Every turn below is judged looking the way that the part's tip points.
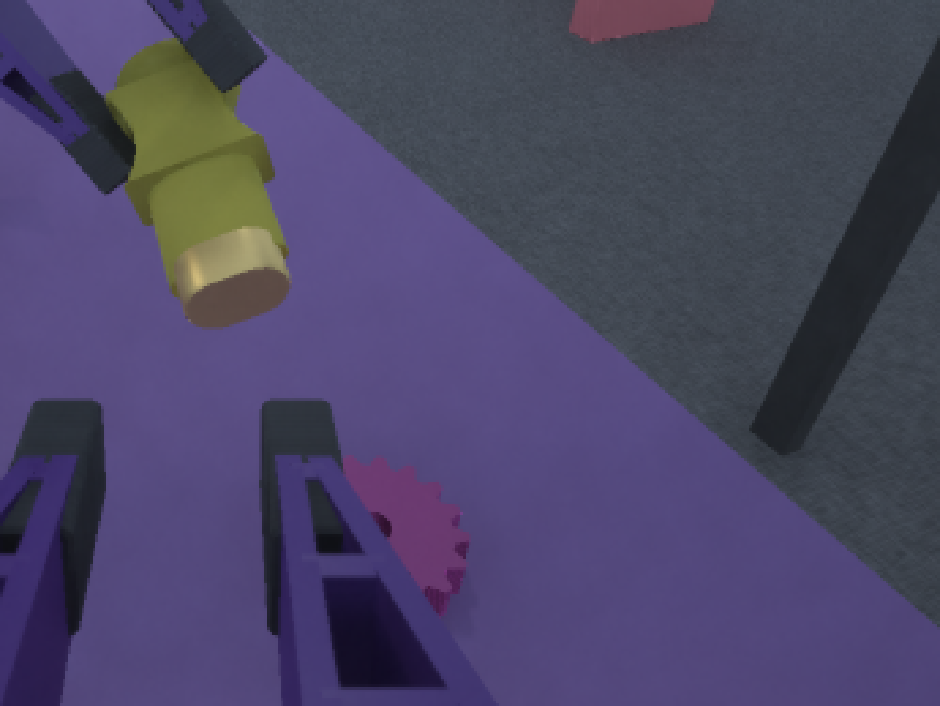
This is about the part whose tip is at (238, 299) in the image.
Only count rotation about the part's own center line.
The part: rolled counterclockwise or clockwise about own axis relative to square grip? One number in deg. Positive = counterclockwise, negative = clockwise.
26
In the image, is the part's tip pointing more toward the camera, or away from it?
Toward
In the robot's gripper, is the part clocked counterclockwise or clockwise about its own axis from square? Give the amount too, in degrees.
26° counterclockwise
